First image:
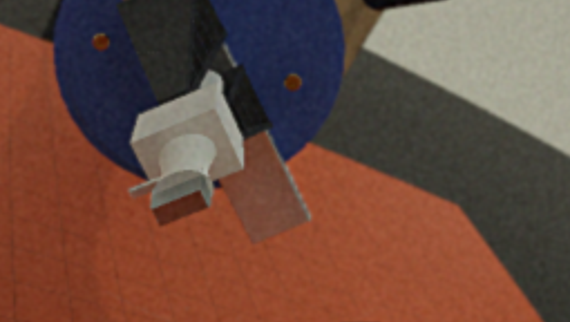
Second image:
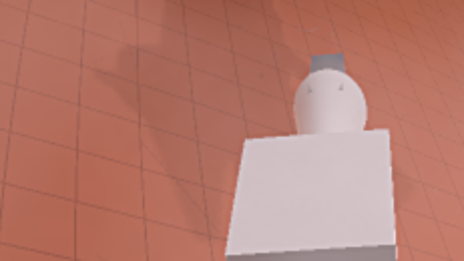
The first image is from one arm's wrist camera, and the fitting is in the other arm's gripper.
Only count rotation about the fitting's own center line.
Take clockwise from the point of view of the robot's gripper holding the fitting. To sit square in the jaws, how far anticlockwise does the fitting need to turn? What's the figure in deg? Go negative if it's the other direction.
-2
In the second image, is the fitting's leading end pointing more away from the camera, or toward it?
Away
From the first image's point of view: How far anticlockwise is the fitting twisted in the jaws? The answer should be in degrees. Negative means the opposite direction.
-2
